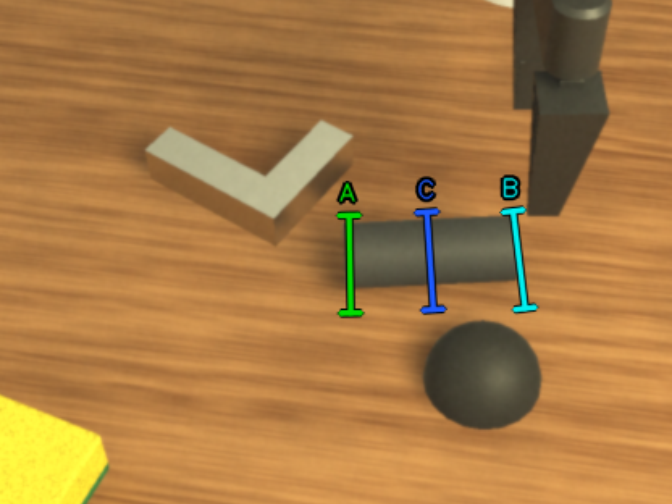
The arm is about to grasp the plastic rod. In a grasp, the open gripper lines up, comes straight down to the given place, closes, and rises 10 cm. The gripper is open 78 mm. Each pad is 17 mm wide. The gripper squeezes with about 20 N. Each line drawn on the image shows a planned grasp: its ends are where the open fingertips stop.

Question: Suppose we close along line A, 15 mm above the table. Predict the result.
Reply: It's held firmly, and lifts cleanly.
